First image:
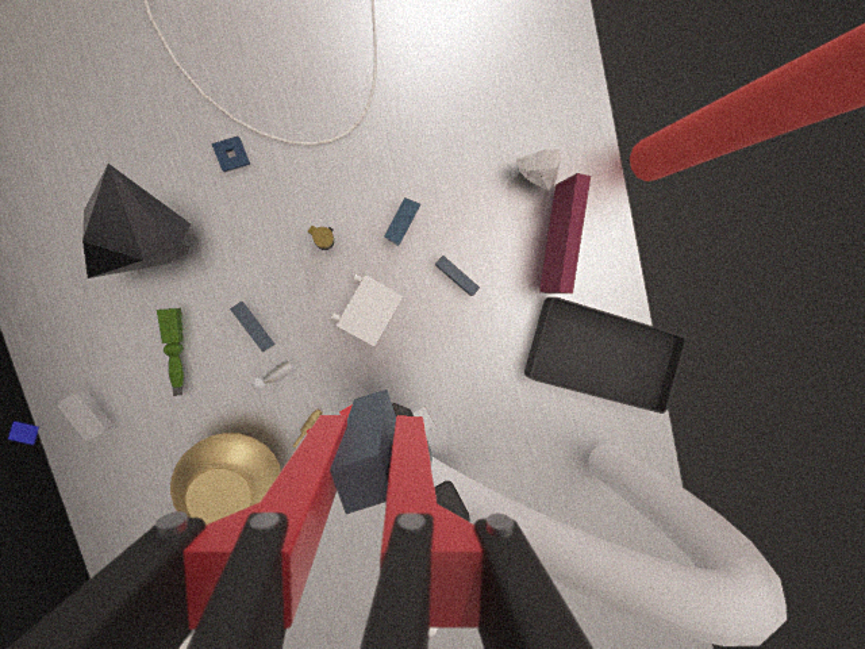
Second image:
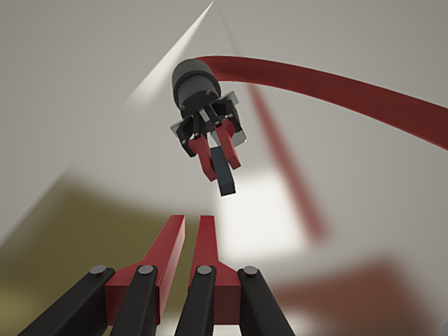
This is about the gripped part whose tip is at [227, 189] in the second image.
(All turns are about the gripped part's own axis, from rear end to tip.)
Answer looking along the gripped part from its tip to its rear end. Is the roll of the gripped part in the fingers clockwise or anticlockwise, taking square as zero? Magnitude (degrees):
clockwise, 18°
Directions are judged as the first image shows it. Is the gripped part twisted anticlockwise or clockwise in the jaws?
anticlockwise
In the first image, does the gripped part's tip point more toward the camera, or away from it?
away
